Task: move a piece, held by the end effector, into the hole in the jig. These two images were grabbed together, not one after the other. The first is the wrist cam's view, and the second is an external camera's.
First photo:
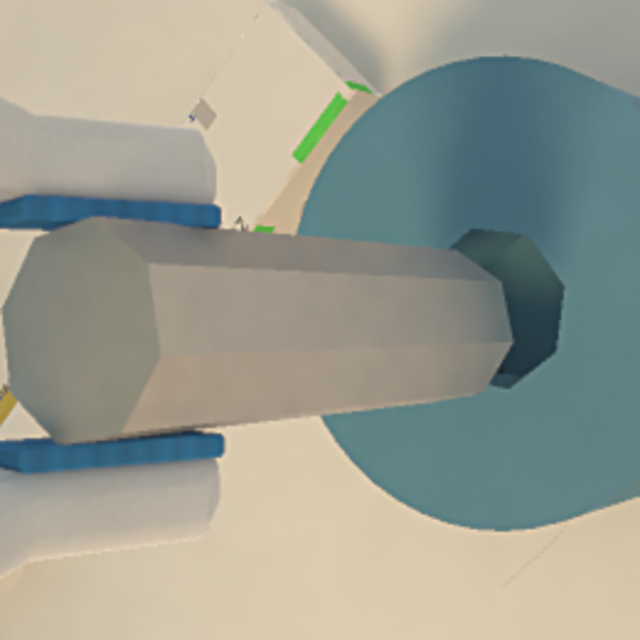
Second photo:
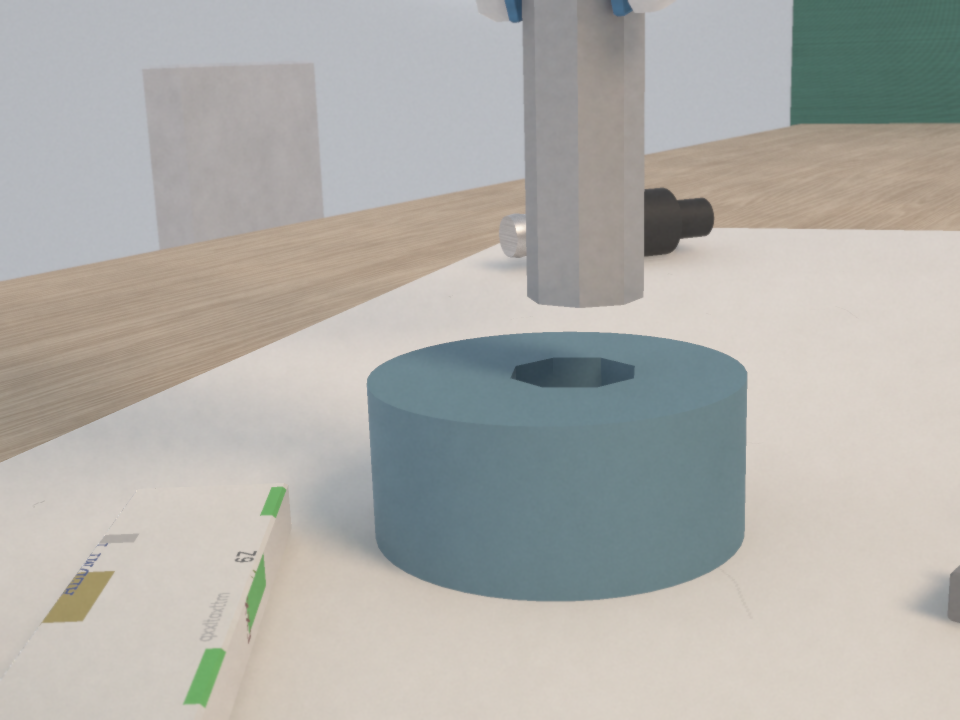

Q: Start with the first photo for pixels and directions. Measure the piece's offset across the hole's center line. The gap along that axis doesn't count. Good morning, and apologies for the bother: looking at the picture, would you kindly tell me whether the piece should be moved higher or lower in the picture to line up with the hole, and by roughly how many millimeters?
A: Higher, by 2.5 mm
